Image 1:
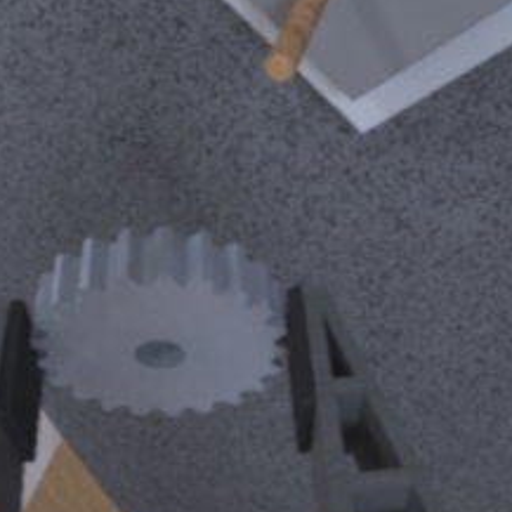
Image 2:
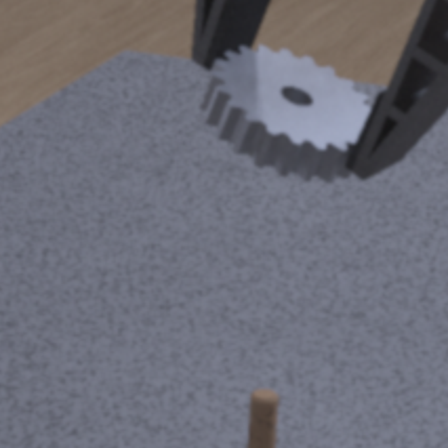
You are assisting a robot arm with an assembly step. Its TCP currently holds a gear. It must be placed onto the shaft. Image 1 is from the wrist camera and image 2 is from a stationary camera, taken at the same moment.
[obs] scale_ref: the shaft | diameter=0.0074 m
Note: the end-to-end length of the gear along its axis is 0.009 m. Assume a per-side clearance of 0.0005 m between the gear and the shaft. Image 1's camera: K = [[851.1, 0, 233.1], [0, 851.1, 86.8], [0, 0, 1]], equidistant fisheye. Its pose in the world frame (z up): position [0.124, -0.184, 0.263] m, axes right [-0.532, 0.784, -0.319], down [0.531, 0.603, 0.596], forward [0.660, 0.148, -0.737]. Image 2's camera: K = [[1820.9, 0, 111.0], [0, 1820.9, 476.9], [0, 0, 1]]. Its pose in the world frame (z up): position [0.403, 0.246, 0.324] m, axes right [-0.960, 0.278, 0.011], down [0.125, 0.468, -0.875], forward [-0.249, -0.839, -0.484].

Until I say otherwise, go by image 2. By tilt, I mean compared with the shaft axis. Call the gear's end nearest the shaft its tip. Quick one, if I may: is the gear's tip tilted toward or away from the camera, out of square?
Away
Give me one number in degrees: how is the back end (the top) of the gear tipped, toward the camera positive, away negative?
+12°
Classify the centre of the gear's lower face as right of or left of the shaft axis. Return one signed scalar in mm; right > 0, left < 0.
0.7
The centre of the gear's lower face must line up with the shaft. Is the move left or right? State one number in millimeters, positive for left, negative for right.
0.7
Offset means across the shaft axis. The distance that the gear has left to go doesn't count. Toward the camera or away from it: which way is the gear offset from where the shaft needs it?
Away
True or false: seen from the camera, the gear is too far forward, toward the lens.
False
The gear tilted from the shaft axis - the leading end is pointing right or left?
Left
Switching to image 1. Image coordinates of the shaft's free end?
[278, 71]
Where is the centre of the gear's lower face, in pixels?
[160, 308]
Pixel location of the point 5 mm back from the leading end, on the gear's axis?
[160, 332]
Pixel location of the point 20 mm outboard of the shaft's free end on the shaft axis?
[251, 126]
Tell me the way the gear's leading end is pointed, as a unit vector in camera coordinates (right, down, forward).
[-0.05, -0.63, 0.78]
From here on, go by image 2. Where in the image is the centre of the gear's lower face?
[282, 129]
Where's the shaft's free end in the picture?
[264, 393]
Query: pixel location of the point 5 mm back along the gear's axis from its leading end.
[290, 111]
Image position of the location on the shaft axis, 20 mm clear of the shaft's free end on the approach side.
[268, 323]
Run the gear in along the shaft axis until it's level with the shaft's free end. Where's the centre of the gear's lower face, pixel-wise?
[267, 391]
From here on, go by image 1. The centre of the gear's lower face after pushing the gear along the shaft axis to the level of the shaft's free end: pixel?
[278, 66]
